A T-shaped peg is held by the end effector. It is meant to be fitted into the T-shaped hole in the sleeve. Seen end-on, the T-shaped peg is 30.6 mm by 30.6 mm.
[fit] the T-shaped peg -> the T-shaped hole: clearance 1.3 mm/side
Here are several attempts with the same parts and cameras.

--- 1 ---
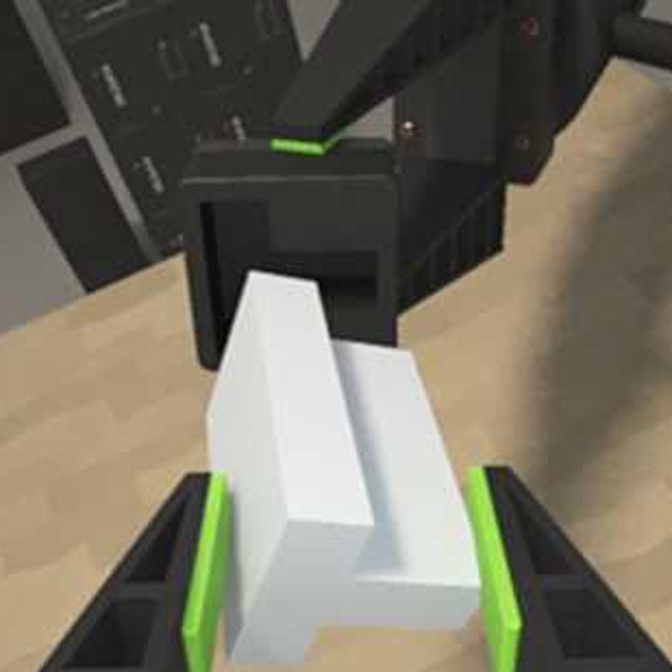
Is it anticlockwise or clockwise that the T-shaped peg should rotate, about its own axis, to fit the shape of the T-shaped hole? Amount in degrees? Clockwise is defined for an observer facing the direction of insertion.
19 degrees anticlockwise

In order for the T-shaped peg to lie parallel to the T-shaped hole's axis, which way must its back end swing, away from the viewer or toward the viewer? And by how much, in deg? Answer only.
9 degrees toward

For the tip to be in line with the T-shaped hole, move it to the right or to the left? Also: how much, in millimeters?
5.6 mm left
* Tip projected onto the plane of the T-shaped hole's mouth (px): (321, 283)

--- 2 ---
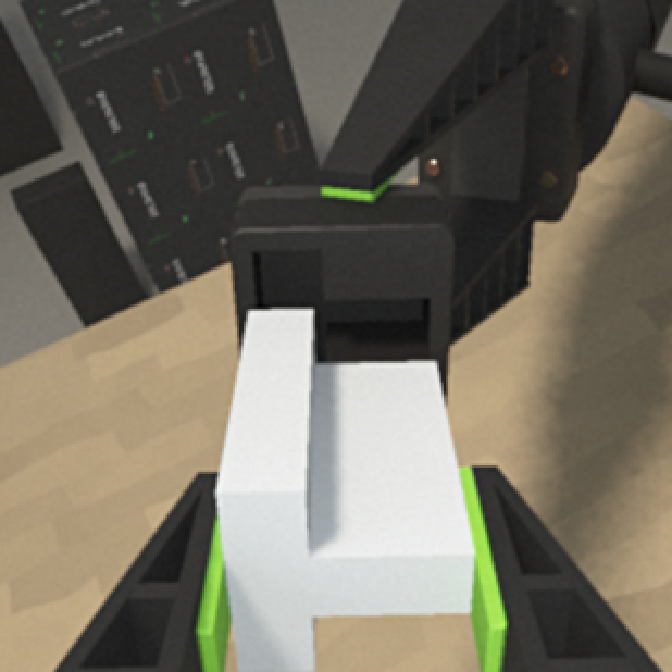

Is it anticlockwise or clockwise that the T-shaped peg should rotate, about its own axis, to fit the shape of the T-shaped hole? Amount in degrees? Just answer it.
0 degrees

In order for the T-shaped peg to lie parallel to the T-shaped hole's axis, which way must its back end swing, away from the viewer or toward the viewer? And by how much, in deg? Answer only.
0 degrees

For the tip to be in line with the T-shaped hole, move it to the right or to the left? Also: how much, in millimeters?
0.0 mm

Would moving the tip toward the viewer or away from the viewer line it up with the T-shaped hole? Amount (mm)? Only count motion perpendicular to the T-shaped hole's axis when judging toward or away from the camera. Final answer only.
0.0 mm
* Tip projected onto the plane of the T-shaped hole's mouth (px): (343, 329)

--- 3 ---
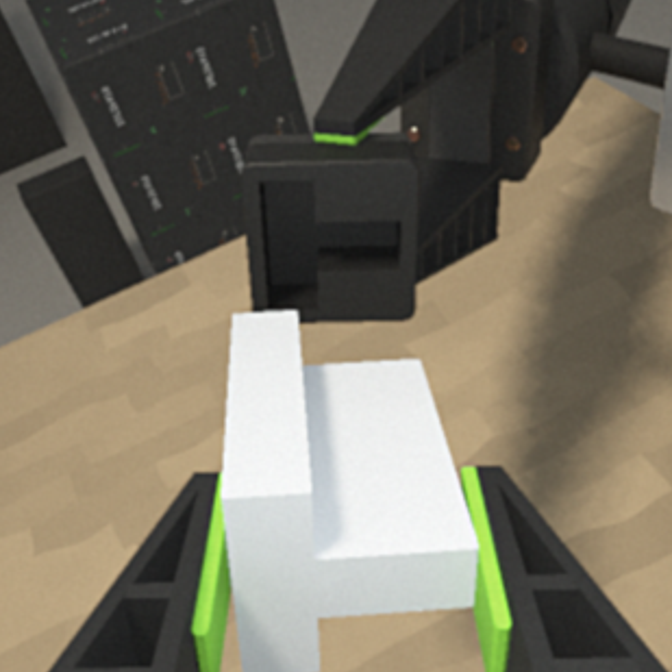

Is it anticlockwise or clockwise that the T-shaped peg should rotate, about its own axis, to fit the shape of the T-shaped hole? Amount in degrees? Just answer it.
0 degrees

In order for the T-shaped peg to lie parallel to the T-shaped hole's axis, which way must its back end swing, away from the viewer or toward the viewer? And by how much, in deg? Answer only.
0 degrees

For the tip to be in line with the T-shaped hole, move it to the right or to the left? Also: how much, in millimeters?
0.3 mm right

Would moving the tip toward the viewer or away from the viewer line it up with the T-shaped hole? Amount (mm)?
2.6 mm away
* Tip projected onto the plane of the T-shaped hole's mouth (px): (330, 237)

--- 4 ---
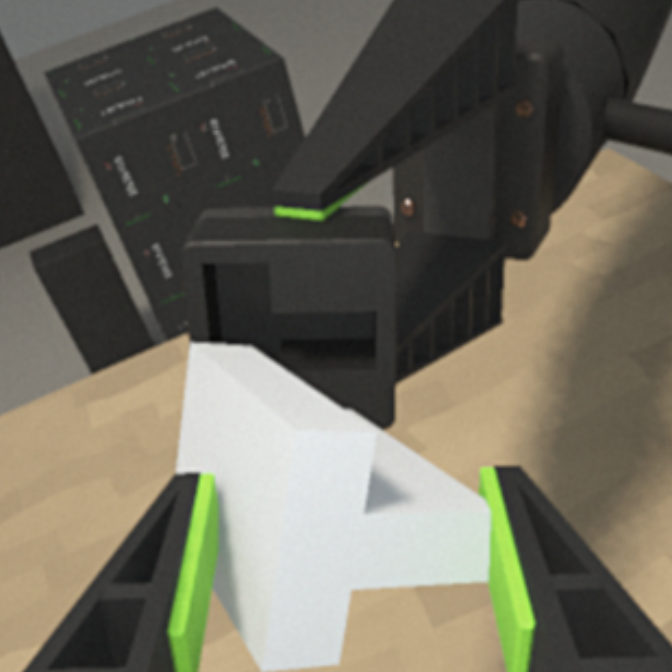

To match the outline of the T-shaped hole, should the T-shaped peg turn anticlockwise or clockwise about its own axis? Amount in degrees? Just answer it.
13 degrees anticlockwise

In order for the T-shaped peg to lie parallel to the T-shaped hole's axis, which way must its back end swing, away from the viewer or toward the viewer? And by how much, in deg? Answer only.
15 degrees away

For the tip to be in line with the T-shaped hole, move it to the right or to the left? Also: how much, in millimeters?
1.8 mm right

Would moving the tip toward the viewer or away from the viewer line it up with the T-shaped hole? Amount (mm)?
5.3 mm toward
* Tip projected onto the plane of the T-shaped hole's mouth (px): (280, 364)

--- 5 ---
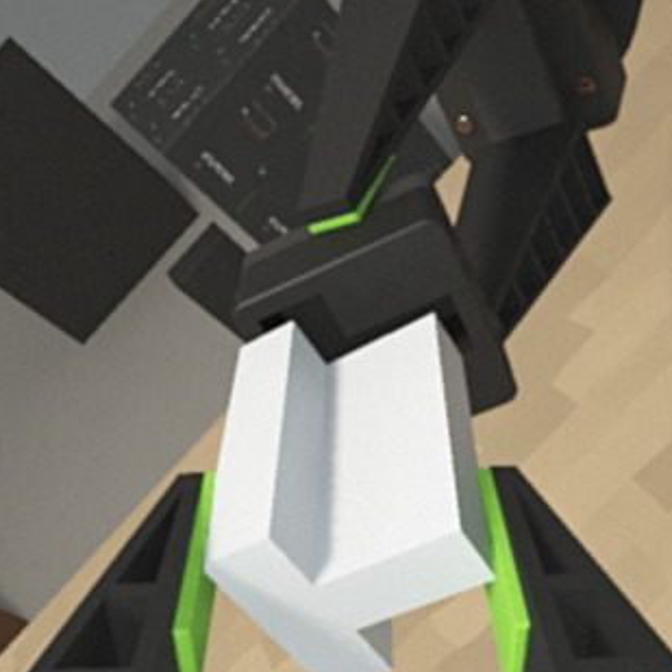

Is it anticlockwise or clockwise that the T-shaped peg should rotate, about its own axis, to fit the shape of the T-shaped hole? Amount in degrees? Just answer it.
5 degrees clockwise

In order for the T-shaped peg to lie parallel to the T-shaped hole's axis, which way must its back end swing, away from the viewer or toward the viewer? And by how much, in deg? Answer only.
4 degrees toward

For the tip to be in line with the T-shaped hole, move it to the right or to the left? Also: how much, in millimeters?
2.4 mm right

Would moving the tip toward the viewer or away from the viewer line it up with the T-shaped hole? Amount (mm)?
4.8 mm away
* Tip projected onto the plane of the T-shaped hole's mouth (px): (365, 335)

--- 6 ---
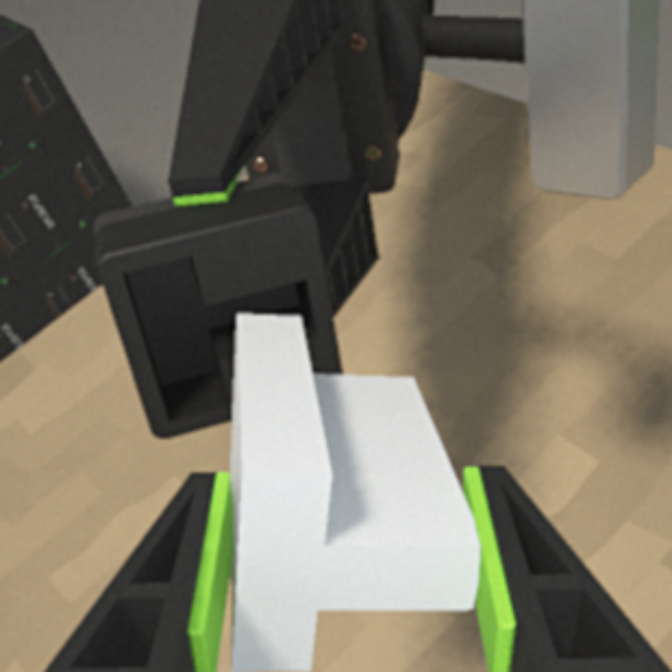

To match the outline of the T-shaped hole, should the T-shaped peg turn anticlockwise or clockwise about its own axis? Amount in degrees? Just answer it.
15 degrees anticlockwise

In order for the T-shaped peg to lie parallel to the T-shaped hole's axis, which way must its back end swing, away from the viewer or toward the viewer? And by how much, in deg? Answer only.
5 degrees away

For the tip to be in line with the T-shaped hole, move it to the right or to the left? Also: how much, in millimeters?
10.0 mm left

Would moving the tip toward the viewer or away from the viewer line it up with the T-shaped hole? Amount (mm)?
5.5 mm toward
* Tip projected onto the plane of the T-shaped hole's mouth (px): (287, 331)

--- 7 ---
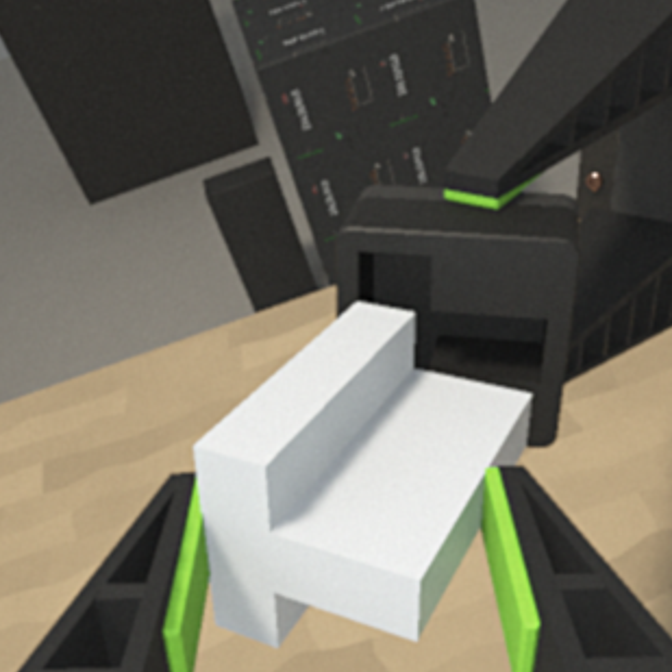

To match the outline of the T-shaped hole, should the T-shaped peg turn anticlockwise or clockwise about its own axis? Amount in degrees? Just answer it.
0 degrees

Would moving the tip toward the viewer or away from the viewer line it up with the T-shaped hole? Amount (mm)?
3.9 mm toward
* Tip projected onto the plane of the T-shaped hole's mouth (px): (448, 363)

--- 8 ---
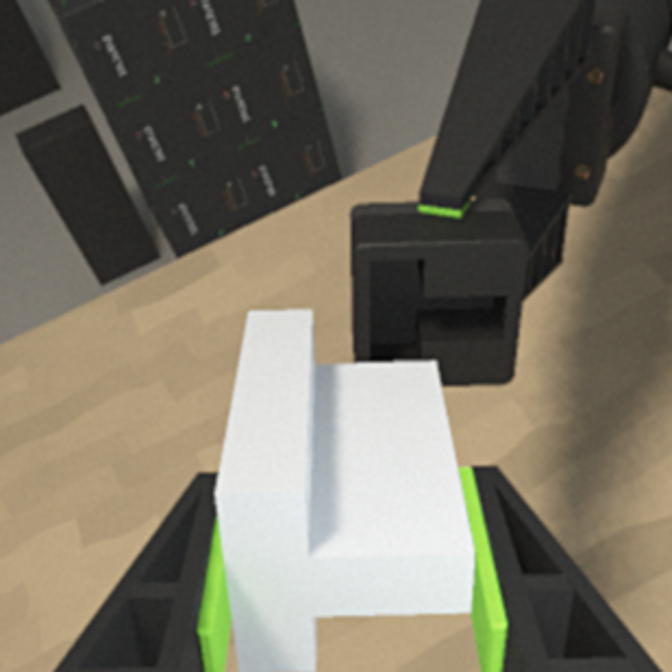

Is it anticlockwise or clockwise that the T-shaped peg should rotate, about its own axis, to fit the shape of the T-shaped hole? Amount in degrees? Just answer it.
0 degrees

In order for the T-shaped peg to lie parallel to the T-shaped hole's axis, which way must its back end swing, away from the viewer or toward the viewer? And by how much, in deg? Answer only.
4 degrees away

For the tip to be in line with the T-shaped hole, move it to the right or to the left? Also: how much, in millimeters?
20.3 mm right

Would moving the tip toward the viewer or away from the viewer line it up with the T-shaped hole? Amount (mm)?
27.1 mm away
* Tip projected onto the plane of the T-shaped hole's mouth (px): (339, 231)
